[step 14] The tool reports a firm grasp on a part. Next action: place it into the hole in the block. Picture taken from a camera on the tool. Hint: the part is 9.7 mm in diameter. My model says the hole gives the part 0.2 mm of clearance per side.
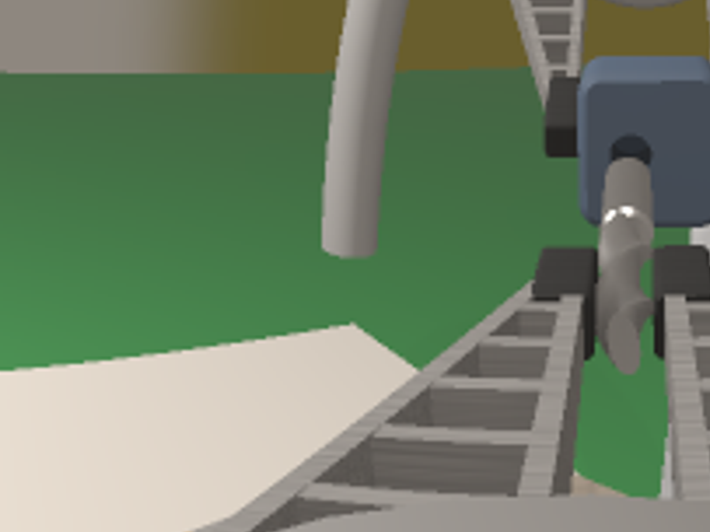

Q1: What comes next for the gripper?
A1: It's lined up and straight, so push it straight in.
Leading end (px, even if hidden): (628, 177)
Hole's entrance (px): (630, 155)
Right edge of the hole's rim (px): (651, 155)

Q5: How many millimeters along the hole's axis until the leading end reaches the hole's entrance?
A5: Hard to tell when looking along the axis: about 8 to 34 mm. A look from the side would settle it.
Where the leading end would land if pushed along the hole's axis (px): (628, 154)
